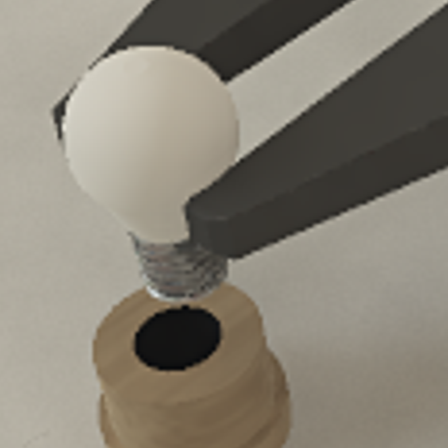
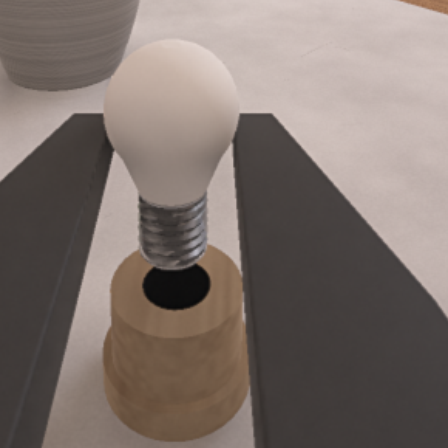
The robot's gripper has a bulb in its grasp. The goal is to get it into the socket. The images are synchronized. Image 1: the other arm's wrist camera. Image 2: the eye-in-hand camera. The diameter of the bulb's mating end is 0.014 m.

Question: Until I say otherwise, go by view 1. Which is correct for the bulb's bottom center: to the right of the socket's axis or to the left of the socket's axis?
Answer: Right
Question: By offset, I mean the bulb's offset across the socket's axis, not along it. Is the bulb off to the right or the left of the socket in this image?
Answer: The right
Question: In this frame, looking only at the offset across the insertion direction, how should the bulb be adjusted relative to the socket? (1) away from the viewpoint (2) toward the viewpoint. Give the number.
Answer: 2
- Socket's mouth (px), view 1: [177, 338]
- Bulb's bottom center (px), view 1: [186, 274]
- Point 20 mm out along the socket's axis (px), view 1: [156, 250]
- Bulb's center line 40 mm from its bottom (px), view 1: [139, 81]
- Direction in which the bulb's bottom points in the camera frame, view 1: [0.06, 0.74, 0.67]
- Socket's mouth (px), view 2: [176, 283]
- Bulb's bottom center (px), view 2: [173, 247]
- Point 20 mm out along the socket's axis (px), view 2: [175, 198]
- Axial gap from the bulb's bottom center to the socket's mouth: 12 mm
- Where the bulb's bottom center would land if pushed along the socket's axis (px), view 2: [173, 298]
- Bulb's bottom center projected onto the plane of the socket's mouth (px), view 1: [198, 324]
